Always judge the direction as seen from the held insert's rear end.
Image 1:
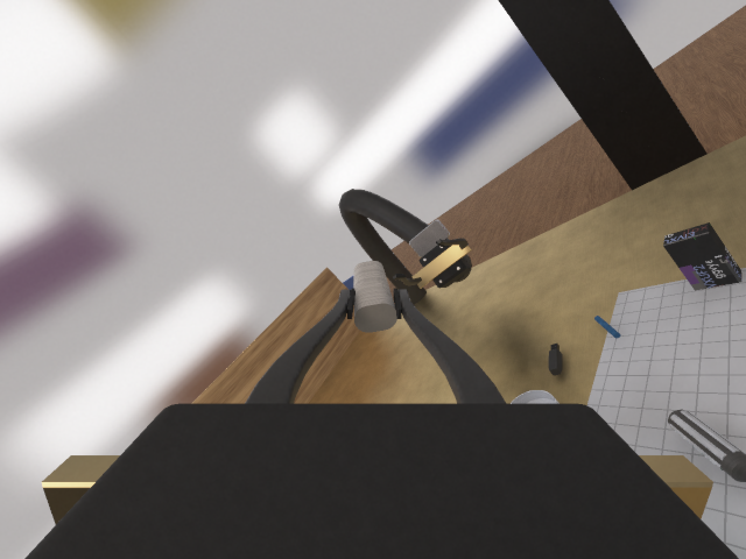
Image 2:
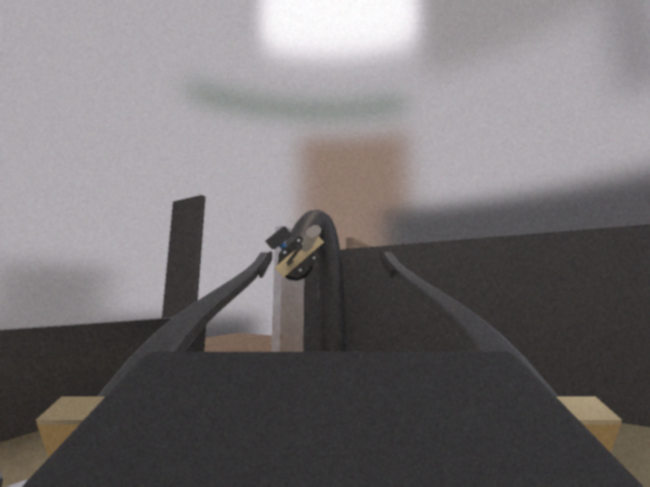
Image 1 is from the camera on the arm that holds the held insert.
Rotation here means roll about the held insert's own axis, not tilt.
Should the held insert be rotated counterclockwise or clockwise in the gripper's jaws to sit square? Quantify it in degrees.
clockwise, 9°
